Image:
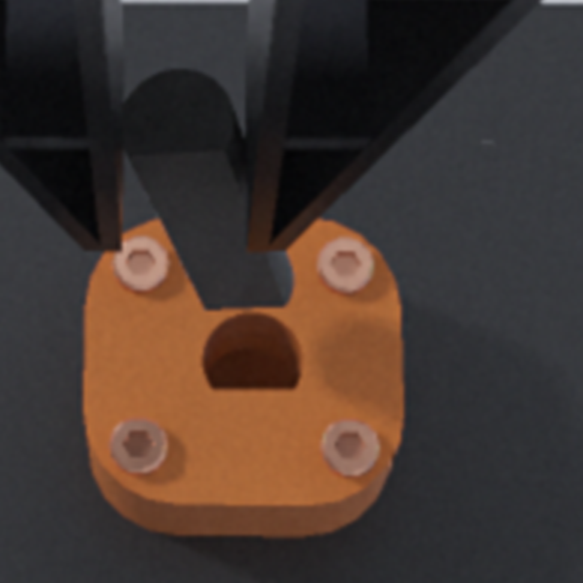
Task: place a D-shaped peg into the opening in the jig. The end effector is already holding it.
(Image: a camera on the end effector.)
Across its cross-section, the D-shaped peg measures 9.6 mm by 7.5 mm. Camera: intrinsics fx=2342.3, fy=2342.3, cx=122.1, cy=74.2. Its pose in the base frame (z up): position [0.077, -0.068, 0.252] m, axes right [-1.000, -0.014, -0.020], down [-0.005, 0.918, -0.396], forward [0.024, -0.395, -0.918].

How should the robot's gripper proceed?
Tilt the D-shaped peg's tail end 9.6° to the right, pivoting on its tip. Shift the D-shaped peg 1 mm to the right and 5 mm toward the viewer. Then slide it straight in.

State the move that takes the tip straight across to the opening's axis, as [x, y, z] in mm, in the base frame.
[-0.9, 5.2, 0.0]

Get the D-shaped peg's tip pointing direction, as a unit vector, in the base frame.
[-0.17, 0.01, -0.99]

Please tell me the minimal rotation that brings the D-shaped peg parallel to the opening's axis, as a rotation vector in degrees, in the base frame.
[-1, -10, 0]

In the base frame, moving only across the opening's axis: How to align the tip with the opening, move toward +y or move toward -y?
+y

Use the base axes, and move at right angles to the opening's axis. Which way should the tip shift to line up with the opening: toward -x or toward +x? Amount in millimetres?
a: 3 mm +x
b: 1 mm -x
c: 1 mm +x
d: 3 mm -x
b

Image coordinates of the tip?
(245, 282)

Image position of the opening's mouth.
(252, 360)

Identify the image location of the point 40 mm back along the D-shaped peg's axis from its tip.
(177, 125)

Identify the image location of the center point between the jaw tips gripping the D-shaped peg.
(184, 160)

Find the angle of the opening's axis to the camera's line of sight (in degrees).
16.5°

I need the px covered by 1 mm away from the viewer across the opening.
9.7

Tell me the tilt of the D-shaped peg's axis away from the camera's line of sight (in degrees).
20.3°

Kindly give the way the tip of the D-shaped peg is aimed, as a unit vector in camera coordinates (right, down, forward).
[0.19, 0.40, 0.90]

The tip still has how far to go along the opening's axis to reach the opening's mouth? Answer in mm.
9 mm

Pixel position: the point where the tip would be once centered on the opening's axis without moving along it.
(255, 333)

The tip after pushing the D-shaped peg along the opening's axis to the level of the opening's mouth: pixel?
(242, 310)

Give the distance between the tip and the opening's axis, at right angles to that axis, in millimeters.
5 mm
